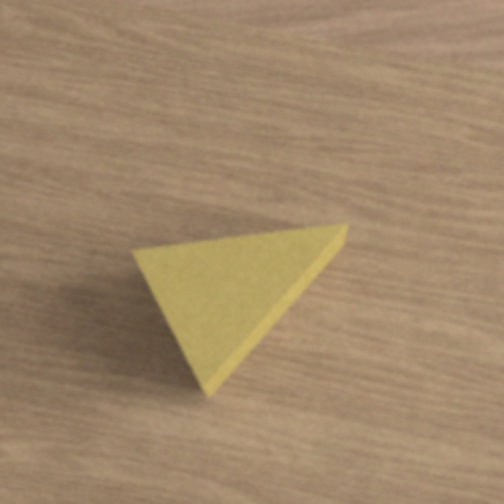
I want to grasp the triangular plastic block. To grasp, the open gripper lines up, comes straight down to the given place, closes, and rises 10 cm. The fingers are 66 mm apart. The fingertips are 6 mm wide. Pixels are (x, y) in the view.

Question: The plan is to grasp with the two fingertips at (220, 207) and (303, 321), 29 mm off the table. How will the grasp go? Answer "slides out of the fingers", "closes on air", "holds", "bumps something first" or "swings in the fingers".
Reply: holds
